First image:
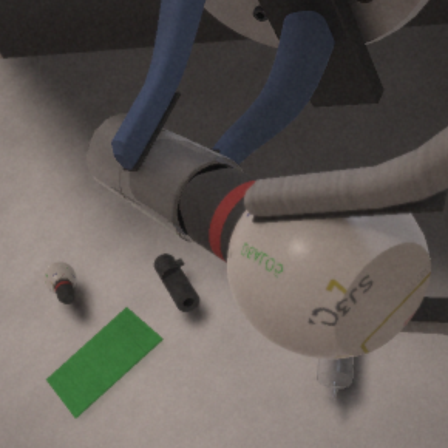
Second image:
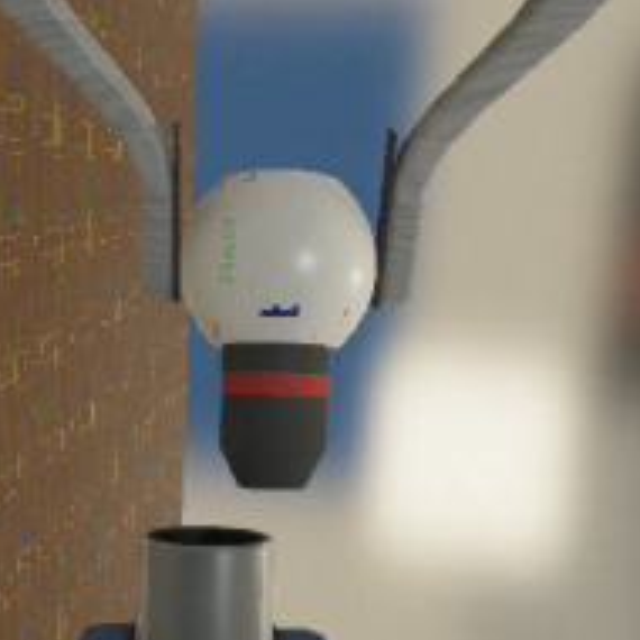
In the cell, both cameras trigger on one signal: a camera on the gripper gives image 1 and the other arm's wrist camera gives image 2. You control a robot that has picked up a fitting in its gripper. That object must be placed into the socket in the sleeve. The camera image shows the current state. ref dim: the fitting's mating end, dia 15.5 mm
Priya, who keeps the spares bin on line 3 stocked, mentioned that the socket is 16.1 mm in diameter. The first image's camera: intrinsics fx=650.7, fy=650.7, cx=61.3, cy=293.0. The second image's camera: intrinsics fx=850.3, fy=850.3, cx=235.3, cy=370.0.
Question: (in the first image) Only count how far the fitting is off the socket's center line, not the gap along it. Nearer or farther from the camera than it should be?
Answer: nearer
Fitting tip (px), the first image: [200, 197]
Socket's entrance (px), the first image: [210, 202]
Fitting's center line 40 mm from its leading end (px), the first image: [362, 288]
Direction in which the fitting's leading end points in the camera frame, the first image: [-0.43, -0.45, 0.78]
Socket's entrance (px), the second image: [206, 535]
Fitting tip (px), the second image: [271, 486]
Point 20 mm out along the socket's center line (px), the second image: [210, 394]
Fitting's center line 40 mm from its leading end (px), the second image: [278, 212]
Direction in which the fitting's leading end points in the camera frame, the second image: [-0.03, 1.00, -0.03]
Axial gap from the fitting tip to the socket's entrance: 6.8 mm
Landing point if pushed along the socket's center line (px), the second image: [270, 534]
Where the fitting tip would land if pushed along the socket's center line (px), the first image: [180, 186]
